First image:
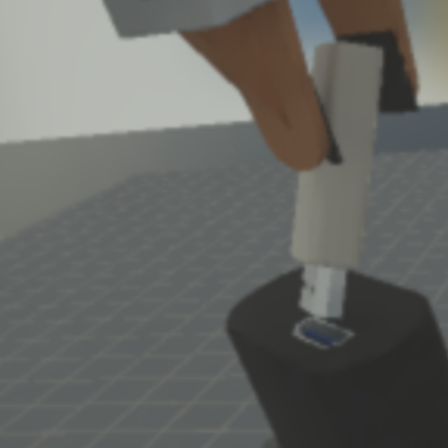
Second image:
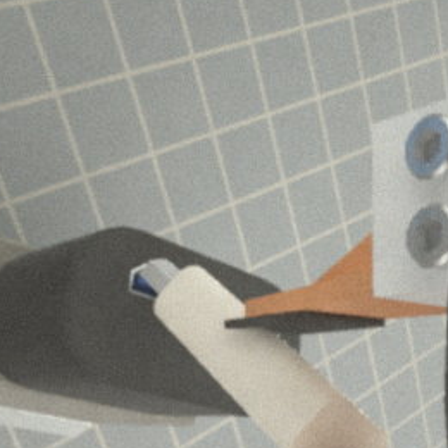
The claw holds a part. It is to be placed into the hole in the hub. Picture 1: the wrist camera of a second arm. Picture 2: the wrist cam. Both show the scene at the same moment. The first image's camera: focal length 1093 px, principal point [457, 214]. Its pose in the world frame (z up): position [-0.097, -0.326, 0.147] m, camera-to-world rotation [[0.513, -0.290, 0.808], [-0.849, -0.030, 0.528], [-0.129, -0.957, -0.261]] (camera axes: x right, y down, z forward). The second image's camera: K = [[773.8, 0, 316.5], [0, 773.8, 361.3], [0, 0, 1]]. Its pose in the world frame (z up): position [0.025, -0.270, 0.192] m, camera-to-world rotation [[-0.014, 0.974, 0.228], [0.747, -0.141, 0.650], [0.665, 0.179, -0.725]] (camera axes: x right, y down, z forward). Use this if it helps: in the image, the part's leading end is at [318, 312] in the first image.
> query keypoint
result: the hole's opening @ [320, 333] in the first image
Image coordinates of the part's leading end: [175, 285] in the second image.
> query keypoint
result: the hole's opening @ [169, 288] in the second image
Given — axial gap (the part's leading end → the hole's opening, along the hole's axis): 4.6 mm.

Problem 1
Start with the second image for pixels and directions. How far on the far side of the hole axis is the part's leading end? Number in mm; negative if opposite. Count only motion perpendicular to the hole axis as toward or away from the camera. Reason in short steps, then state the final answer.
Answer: The second image: tip at [175, 285], hole at [169, 288]
The first image: tip at [318, 312], hole at [320, 333]
Let g be the gap along the axis, d the offset away from the second image's camera, and s the offset downward in the second image
s ≈ -0.3 mm
In the second image it looks 1.1 mm out along the axis: 0.58 g + 0.81 d = 1.1
In the first image it looks 3.5 mm out along the axis: 0.9 g + 0.29 d + 0.32 s = 3.5
Solving: g = 4.6 mm, d = -2.0 mm
Final answer: -2.0

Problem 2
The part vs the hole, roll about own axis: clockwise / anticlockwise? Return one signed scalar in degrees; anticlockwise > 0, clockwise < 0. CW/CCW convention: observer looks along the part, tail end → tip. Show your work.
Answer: Across its tip, its midline runs from [166, 295] to [184, 274]
Matched to the hole, that would run from [169, 296] to [181, 273]
So it's rolled about 17° clockwise
Final answer: -17

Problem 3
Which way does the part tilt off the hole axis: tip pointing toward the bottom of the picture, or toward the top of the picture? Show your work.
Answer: Tip at [175, 285]
30 mm back along its center line: [270, 377]
If it were straight, that would be at [304, 260]
The difference has a component of 108.0 px toward the bottom of the picture
At about 7.32 px/mm, that's 108.0 / 7.32 = 14.8 mm
Its tail end leans asin(14.8 / 30) = 30° that way, so its tip points toward the top of the picture
Final answer: Up

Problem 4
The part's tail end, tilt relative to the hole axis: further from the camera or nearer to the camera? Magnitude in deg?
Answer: 13° nearer

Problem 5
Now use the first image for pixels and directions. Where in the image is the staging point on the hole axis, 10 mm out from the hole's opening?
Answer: [300, 285]

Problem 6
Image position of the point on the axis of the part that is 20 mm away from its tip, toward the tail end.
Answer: [331, 200]

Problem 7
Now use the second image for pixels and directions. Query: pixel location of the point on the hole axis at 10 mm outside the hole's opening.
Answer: [205, 281]

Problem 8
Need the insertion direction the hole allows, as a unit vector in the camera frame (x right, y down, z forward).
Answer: [-0.71, 0.04, 0.70]

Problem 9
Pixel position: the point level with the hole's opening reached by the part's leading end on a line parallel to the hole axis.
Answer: [159, 288]

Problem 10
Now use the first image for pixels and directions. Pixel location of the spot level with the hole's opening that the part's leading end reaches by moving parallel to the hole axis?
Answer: [327, 333]
